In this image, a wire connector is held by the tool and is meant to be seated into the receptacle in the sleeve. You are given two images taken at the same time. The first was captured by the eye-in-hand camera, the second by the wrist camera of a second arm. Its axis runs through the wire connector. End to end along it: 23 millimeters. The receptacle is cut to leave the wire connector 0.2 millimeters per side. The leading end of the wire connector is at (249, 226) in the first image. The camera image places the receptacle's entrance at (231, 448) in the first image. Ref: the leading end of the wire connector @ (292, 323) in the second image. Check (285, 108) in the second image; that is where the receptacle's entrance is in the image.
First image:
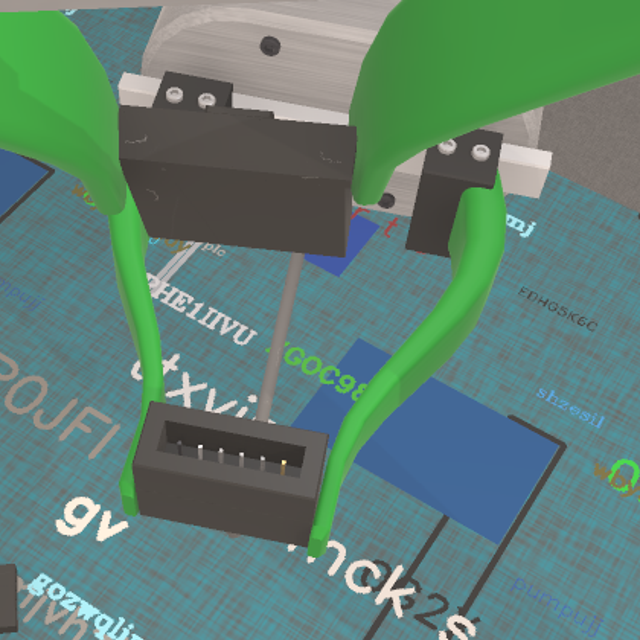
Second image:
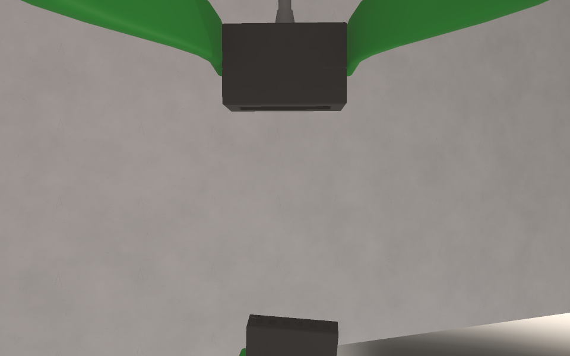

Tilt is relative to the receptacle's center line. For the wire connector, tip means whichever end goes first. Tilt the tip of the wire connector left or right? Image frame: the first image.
Left
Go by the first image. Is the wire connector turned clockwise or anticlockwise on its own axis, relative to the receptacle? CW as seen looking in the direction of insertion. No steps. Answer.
anticlockwise
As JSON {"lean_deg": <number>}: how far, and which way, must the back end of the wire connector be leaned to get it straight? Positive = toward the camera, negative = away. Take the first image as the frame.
{"lean_deg": -14}
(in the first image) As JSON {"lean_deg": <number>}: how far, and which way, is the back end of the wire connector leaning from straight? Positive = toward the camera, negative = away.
{"lean_deg": 14}
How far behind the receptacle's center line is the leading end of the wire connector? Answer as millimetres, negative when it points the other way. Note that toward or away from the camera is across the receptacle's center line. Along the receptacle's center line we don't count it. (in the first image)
+0.3
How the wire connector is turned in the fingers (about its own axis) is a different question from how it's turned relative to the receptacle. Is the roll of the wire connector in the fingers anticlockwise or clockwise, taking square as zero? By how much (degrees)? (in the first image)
clockwise, 11°
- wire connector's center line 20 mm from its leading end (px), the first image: (236, 156)
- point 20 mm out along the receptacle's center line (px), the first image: (231, 397)
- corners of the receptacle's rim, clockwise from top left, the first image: (164, 420), (306, 446), (299, 478), (156, 450)
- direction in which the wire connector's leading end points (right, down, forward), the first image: [0.09, 0.24, 0.97]
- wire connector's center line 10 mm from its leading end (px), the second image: (291, 350)
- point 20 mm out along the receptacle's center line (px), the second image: (285, 172)
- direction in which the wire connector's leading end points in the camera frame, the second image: [0.04, -0.96, -0.27]
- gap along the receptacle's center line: 67.2 mm
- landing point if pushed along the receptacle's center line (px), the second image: (292, 107)
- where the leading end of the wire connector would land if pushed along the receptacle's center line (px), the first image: (244, 447)
